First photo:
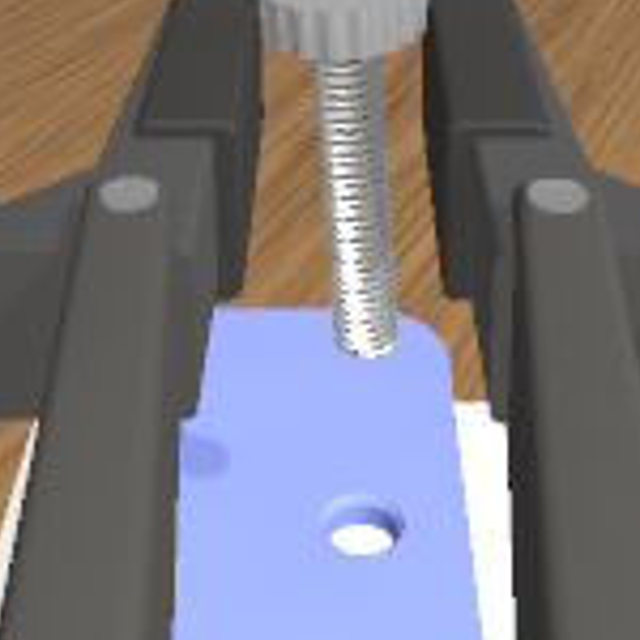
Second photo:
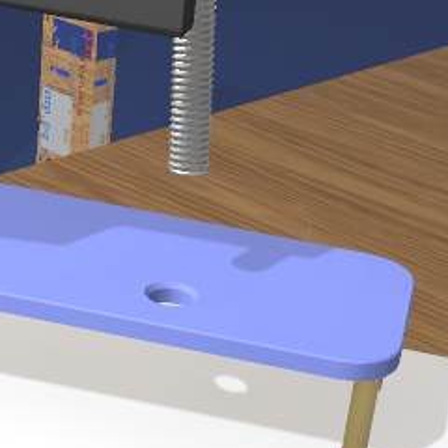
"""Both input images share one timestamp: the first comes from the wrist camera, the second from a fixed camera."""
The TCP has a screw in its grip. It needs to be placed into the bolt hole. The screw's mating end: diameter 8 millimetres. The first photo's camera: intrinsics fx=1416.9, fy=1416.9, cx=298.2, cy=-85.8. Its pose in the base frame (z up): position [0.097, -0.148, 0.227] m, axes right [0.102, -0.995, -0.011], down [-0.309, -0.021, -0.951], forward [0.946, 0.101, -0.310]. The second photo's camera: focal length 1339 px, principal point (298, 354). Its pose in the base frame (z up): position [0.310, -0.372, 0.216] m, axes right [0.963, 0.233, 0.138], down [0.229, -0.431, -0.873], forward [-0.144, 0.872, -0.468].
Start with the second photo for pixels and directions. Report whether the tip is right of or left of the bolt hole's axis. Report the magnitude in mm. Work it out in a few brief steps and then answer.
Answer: Tip at (188, 170), bolt hole at (171, 293)
Gap along the axis ≈ 26.6 mm
Pushed straight in, it lands at (175, 295)
Its miss has a component of 3.8 px right
Scale that way ≈ 5.03 px/mm
Offset = 3.8 / 5.03 = 0.8 mm
Answer: 0.8 mm right

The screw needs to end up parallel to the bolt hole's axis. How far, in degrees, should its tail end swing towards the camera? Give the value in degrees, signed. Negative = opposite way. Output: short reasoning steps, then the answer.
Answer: If it were straight, the screw would be seen about 69° from end-on
It's seen about 74° from end-on
Its tail end leans 74 - 69 = 5° farther from the camera, so its tip points closer to the camera
Answer: 5

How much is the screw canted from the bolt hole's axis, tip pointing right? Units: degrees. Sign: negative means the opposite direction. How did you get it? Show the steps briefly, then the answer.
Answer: Tip at (188, 170)
20 mm back along its center line: (192, 65)
If it were straight, that would be at (199, 68)
The difference has a component of 7.1 px left
At about 5.48 px/mm, that's 7.1 / 5.48 = 1.3 mm
Its tail end leans asin(1.3 / 20) = 4° that way, so its tip points right
Answer: 4
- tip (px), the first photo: (366, 338)
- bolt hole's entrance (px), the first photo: (361, 522)
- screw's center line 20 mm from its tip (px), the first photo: (356, 199)
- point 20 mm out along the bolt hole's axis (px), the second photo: (181, 201)
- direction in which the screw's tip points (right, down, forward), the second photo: [-0.07, 0.91, 0.41]
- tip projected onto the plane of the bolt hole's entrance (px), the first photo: (365, 517)

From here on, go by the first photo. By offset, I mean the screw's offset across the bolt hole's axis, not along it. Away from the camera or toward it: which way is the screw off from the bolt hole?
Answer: away

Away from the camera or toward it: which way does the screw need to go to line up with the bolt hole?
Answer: toward
